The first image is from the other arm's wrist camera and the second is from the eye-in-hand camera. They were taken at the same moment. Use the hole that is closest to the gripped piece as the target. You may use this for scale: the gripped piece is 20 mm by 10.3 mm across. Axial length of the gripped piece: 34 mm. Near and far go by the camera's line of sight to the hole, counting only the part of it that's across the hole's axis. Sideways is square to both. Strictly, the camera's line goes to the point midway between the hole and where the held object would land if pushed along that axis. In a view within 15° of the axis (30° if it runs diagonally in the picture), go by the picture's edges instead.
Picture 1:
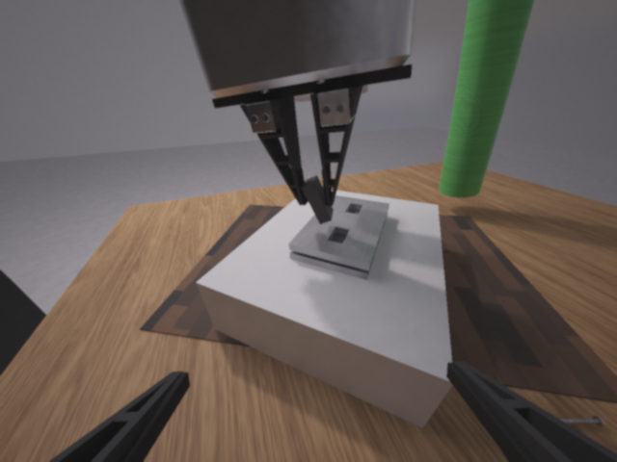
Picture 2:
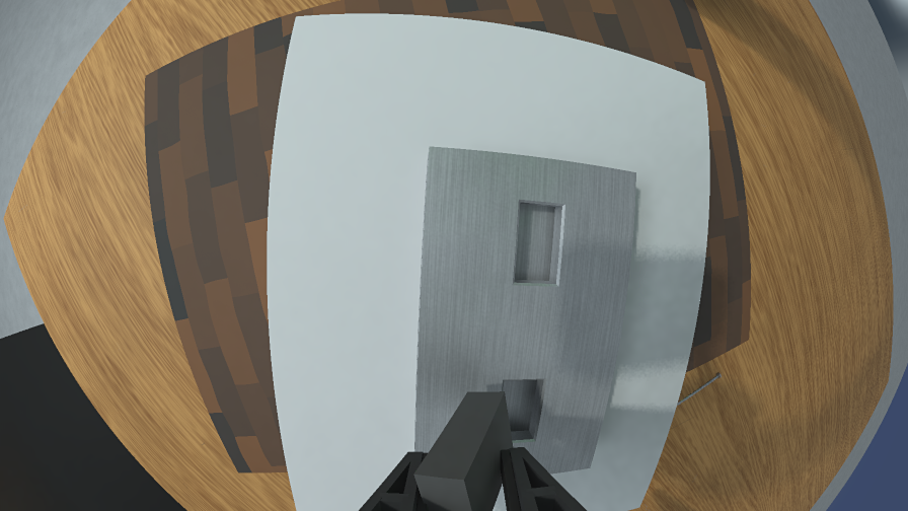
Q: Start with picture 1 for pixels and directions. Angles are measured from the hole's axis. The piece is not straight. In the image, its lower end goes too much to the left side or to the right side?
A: right
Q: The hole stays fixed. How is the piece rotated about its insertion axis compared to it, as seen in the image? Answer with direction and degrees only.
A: counterclockwise 14 degrees
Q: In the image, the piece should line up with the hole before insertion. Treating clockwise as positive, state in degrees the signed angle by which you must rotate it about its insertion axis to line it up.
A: +14°
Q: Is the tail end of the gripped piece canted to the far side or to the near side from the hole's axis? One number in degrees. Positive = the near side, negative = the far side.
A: -3
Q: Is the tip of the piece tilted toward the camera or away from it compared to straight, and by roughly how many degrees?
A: Toward the camera, 3°
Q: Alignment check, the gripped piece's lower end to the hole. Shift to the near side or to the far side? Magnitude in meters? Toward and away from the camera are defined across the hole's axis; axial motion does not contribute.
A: near side, 0.0078 m
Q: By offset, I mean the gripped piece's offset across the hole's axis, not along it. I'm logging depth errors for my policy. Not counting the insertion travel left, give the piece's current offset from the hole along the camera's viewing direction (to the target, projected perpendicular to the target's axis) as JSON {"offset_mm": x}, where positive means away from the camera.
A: {"offset_mm": 7.8}
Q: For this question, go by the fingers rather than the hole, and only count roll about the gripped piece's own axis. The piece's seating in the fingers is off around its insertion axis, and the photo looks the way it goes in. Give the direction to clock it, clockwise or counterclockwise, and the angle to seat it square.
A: clockwise, 9°
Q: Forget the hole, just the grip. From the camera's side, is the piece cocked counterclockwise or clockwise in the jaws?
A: counterclockwise
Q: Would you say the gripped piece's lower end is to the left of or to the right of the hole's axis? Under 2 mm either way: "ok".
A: left
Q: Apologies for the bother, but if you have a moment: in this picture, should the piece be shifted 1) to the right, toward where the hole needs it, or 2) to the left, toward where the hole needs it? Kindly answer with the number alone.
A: 1
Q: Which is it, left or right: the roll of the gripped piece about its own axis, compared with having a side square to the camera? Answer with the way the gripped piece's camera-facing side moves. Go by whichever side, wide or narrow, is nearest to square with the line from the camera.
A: left
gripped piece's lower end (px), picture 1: (327, 216)
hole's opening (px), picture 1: (338, 234)
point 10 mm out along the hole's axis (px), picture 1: (339, 224)
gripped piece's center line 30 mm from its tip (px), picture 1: (311, 185)
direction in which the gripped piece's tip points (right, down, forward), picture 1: [0.44, 0.80, 0.40]
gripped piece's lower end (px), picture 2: (491, 422)
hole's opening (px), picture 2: (520, 412)
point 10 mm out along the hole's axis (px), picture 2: (529, 429)
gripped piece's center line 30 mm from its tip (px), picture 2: (454, 499)
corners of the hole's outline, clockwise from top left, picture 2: (504, 381), (544, 380), (534, 440), (496, 442)
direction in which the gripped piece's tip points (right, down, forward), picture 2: [0.33, -0.16, 0.93]
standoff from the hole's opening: 0.0119 m
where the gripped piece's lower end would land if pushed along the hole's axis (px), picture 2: (483, 402)
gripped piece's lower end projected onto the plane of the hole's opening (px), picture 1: (326, 228)
